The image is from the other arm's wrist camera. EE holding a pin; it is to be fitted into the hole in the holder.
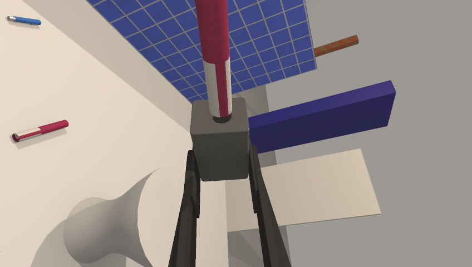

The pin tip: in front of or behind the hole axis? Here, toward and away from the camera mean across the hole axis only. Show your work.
Leading end at [220, 109], hole at [221, 116]
Gap along the axis ≈ 13.8 mm
Pushed straight in, it lands at [222, 131]
Its miss has a component of 15.0 px toward the viewer
Scale that way ≈ 1.49 px/mm
Offset = 15.0 / 1.49 = 10.1 mm
Answer: In front
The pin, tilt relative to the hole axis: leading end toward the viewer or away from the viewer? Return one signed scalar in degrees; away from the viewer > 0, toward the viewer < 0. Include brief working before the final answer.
Leading end at [220, 109]
30 mm back along its center line: [214, 43]
If it were straight, that would be at [214, 43]
The difference has a component of 0.1 px away from the viewer
At about 1.49 px/mm, that's 0.1 / 1.49 = 0.1 mm
Its back end leans asin(0.1 / 30) = 0° that way
Answer: 0
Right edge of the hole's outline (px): [231, 115]
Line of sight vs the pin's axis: 48°
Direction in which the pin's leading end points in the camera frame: [0.02, 0.67, 0.74]
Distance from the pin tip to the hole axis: 10.1 mm
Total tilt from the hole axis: 0°
